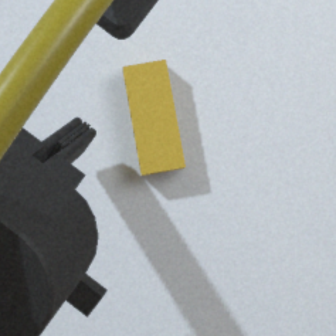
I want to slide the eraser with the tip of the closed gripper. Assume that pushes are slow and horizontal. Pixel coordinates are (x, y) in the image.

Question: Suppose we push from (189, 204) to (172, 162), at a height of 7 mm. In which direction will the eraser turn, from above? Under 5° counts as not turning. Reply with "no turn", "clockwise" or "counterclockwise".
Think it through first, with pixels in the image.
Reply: In the image, it goes mostly up.
The center of mass is at (153, 117).
The push's line passes through the center of mass.
Pushing up, through the center of mass, slides it with almost no turn.
Answer: no turn
